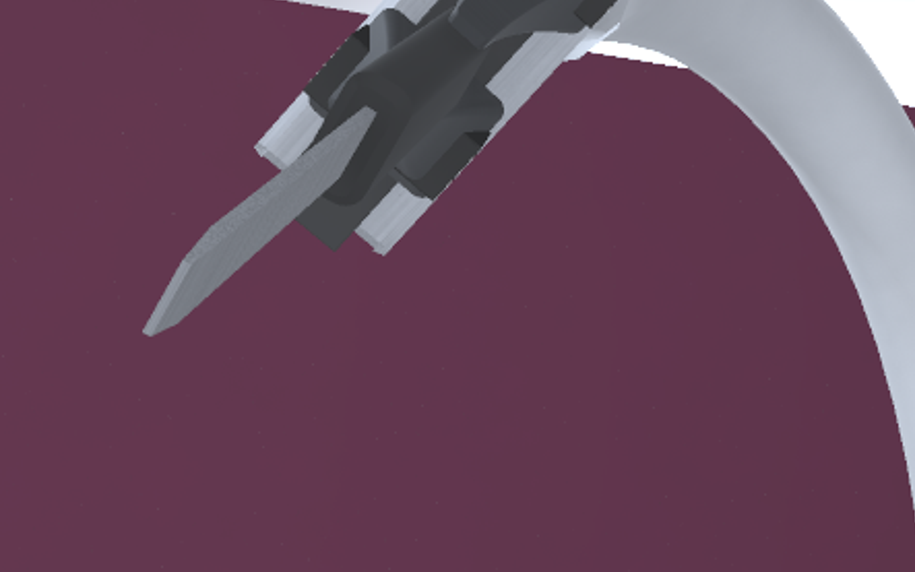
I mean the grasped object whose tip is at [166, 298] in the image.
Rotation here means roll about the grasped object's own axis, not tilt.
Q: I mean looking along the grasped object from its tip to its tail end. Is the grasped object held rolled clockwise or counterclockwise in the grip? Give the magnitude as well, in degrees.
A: counterclockwise, 10°
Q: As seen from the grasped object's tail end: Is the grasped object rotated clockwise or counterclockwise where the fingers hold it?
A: clockwise
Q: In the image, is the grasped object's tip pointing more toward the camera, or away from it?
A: toward
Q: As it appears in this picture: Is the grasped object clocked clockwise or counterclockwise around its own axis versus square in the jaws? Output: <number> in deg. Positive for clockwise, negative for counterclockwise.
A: -10
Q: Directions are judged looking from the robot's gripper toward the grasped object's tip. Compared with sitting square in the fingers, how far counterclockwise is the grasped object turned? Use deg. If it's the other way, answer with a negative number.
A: -10
